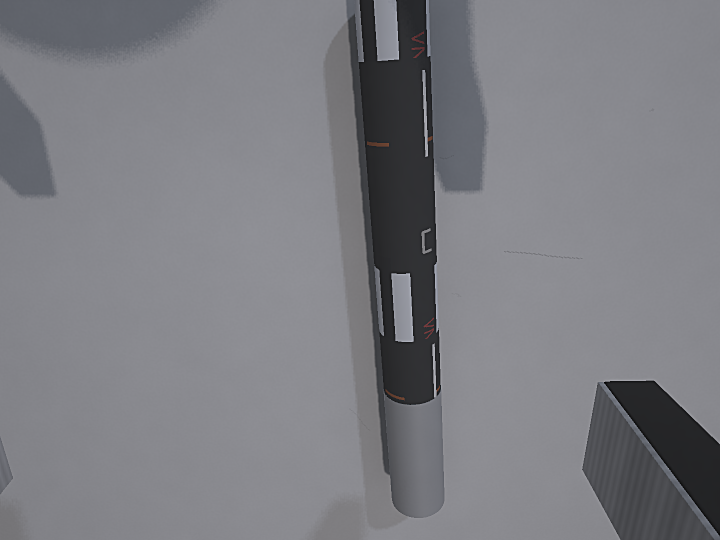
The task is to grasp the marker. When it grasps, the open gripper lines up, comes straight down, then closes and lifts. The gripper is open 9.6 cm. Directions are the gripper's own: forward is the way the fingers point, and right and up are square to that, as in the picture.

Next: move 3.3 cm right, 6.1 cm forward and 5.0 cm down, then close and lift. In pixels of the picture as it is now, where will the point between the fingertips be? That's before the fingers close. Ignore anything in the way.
[434, 434]

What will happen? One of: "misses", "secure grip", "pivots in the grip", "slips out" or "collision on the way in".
secure grip
